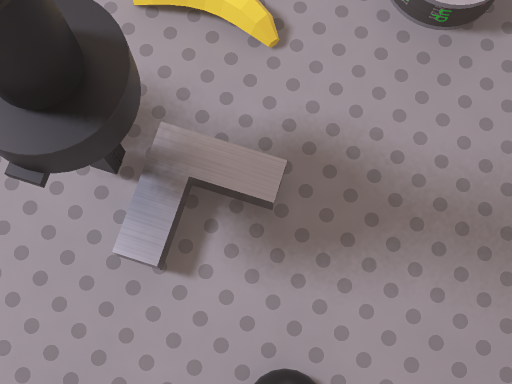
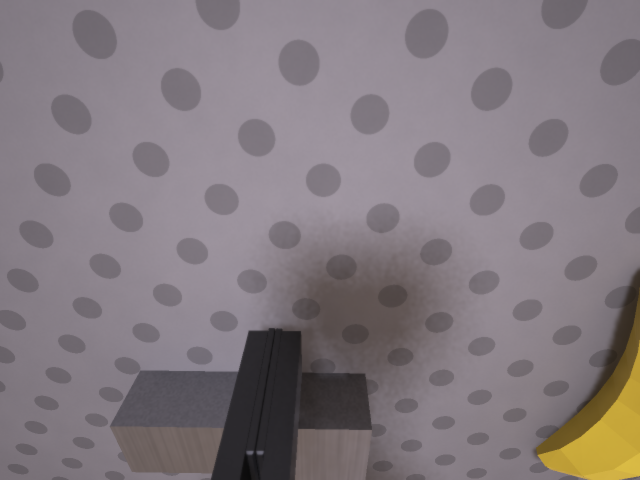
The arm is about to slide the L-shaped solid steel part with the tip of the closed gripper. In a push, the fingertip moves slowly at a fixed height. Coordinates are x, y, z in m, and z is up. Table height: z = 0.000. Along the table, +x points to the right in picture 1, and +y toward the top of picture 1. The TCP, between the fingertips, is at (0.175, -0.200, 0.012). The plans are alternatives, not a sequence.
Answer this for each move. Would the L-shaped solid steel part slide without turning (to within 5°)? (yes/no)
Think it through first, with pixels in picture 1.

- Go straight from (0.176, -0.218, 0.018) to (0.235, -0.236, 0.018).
Center of mass: (191, 186)
Path: (106, 183) to (197, 212)
Looking along the push, its line passes 0.016 m right of the center of mass.
Pushing on the right turns it counterclockwise.
Answer: no

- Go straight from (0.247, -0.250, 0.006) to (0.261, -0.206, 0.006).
Center of mass: (191, 186)
Path: (215, 235) to (237, 171)
Looking along the push, its line passes 0.025 m right of the center of mass.
Pushing on the right turns it counterclockwise.
Answer: no

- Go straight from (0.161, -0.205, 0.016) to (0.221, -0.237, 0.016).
Center of mass: (191, 186)
Path: (86, 165) to (174, 212)
Looking along the push, its line passes 0.021 m right of the center of mass.
Pushing on the right turns it counterclockwise.
Answer: no
